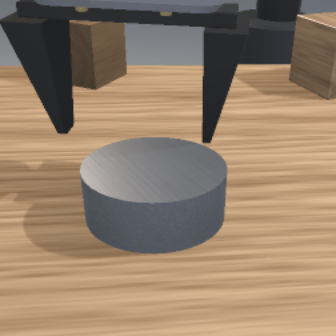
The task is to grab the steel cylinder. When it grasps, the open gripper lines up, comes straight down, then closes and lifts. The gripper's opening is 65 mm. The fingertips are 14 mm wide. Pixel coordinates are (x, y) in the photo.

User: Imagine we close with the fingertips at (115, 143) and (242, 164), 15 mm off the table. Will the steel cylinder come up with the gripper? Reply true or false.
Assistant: false
